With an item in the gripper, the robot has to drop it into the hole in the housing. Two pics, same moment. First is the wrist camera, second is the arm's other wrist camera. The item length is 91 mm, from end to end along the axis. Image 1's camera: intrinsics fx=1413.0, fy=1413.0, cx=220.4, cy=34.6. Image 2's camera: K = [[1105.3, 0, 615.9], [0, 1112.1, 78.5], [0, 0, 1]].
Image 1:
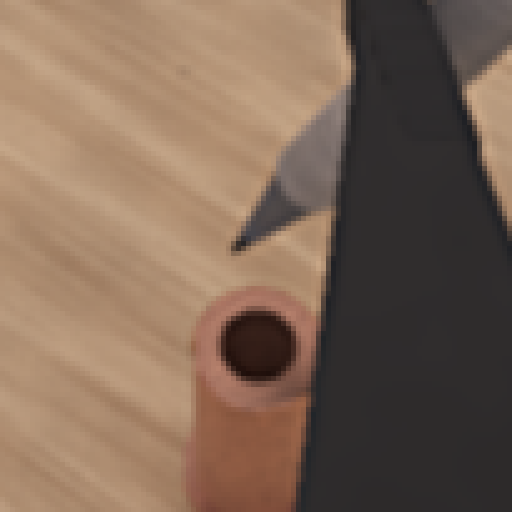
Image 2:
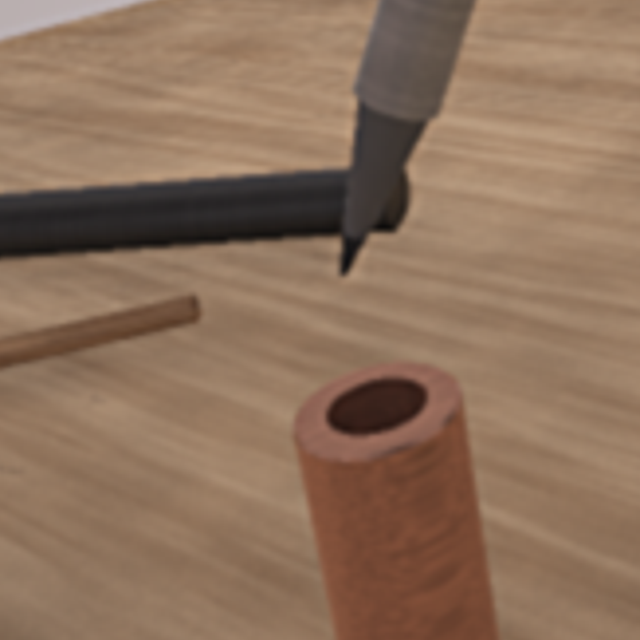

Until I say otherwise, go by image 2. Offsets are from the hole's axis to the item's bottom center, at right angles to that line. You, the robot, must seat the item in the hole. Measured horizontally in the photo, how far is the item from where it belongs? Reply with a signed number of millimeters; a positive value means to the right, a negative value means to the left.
-1.1 mm
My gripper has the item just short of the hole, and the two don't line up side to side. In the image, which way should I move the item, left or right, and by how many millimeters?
Right, 1.1 mm
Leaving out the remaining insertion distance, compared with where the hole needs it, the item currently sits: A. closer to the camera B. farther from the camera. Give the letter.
B
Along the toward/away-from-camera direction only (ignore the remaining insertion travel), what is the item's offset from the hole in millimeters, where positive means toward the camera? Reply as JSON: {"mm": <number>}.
{"mm": -8.7}
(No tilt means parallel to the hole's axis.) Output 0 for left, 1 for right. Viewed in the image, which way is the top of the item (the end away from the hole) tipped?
1
